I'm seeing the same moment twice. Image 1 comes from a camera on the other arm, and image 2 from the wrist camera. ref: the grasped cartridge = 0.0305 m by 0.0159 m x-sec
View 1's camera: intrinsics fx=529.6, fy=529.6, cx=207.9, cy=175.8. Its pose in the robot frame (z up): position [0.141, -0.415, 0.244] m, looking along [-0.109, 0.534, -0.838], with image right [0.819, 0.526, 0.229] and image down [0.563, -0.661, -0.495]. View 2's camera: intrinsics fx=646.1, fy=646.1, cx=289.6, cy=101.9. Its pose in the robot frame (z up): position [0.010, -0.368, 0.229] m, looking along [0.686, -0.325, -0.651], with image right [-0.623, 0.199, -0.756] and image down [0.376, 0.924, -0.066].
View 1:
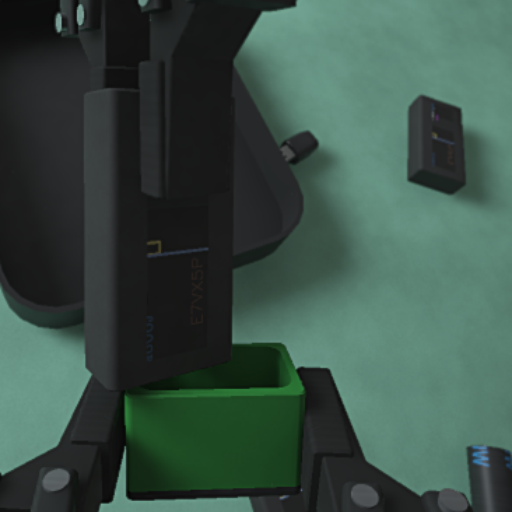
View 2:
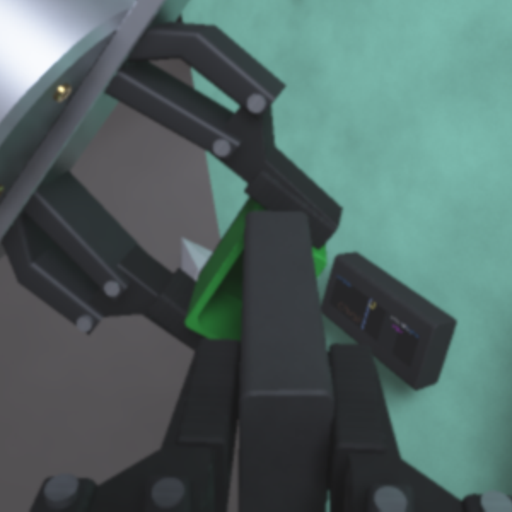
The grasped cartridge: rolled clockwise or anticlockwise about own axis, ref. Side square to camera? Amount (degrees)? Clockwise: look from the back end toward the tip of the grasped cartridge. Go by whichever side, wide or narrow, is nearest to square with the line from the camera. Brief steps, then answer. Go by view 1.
Across its tip, its midline runs from (97, 379) to (214, 350)
Square to the camera, that would run from (93, 365) to (225, 362)
So it's rolled about 28° anticlockwise
=> anticlockwise, 28°
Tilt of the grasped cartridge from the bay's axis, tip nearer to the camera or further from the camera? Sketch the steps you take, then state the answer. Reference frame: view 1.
Tip at (160, 363)
30 mm back along its center line: (160, 231)
If it were straight, that would be at (160, 233)
The difference has a component of 3.1 px further from the camera
At about 1.19 px/mm, that's 3.1 / 1.19 = 2.6 mm
Its back end leans asin(2.6 / 30) = 5° that way, so its tip points nearer to the camera
=> nearer
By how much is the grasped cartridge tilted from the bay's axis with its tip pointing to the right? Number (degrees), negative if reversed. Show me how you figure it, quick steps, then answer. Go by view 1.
Tip at (160, 363)
30 mm back along its center line: (160, 231)
If it were straight, that would be at (160, 233)
The difference has a component of 0.5 px to the left
At about 4.59 px/mm, that's 0.5 / 4.59 = 0.1 mm
Its back end leans asin(0.1 / 30) = 0° that way
=> 0
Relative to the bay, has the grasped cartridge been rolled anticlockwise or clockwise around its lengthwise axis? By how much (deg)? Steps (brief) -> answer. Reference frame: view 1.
Across its tip, its midline runs from (97, 379) to (214, 350)
Matched to the bay, that would run from (93, 364) to (225, 362)
So it's rolled about 30° anticlockwise
=> anticlockwise, 30°
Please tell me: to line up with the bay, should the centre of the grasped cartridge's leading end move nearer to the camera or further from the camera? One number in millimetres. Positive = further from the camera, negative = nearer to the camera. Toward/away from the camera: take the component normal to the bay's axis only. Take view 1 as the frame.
1.2
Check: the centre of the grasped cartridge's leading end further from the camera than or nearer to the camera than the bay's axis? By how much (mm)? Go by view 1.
nearer, 1.2 mm
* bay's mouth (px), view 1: (212, 366)
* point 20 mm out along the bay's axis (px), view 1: (214, 282)
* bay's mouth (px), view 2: (254, 294)
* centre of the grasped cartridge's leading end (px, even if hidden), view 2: (275, 262)
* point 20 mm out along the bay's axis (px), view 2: (248, 344)
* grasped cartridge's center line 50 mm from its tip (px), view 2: (282, 416)
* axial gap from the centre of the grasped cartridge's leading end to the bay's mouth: 1.3 mm
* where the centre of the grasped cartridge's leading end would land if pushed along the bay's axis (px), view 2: (275, 259)
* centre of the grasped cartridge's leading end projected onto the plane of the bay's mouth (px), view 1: (160, 369)
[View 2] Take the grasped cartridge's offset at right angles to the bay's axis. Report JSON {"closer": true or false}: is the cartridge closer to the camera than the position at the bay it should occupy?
{"closer": true}
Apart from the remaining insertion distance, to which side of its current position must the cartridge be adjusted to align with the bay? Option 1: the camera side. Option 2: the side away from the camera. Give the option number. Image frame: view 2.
2
